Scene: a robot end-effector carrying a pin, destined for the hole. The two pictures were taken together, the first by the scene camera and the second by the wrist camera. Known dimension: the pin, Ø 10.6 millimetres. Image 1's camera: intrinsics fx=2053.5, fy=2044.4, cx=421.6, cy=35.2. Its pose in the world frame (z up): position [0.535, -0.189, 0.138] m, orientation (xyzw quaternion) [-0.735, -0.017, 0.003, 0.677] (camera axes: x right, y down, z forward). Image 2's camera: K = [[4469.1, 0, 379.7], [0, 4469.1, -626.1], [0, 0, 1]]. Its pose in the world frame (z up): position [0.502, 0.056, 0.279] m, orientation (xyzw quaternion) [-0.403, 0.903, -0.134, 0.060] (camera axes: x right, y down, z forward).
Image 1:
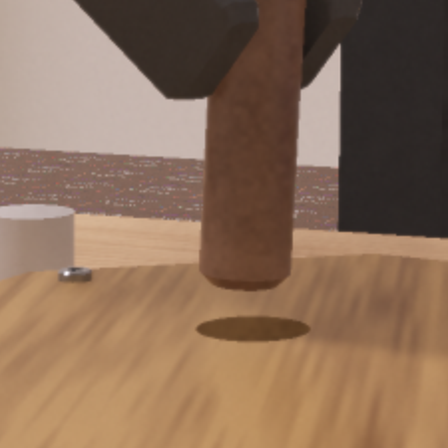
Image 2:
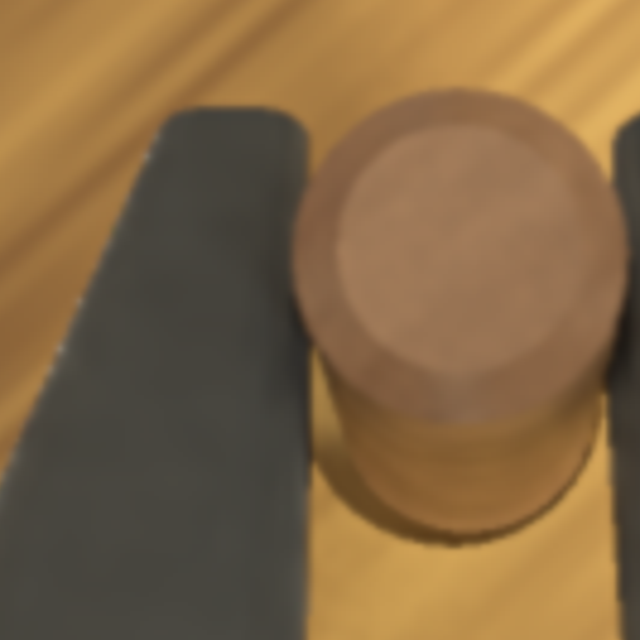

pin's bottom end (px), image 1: [244, 283]
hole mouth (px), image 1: [253, 328]
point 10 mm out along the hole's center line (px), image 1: [254, 243]
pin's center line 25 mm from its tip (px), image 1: [255, 69]
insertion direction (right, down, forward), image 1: [-0.02, 1.00, 0.08]
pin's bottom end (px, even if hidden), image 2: [466, 402]
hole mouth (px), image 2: [450, 387]
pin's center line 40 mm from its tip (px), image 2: [461, 277]
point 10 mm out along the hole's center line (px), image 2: [454, 369]
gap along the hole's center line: 5.2 mm
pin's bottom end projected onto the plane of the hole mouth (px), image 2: [464, 411]
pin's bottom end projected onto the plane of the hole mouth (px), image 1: [243, 328]
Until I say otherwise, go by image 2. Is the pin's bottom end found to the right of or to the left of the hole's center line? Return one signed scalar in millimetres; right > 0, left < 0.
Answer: 0.6
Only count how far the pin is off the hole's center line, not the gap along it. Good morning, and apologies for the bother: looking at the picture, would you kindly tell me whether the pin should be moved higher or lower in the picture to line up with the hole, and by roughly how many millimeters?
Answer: Higher, by 1.0 mm
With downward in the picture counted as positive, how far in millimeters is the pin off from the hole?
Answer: +1.0 mm
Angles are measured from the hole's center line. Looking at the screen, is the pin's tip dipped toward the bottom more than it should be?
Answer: Yes
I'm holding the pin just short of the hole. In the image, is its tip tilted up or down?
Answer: Down
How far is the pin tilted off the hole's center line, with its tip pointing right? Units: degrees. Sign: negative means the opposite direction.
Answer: 1
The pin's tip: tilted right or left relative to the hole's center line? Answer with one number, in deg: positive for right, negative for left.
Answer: 1
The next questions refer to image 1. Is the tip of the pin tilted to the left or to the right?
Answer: The tip is tilted to the left.
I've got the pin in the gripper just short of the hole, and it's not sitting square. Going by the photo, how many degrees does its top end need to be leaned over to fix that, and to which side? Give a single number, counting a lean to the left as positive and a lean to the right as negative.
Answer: 2°
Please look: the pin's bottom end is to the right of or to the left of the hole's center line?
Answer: left
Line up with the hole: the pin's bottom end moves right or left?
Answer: right
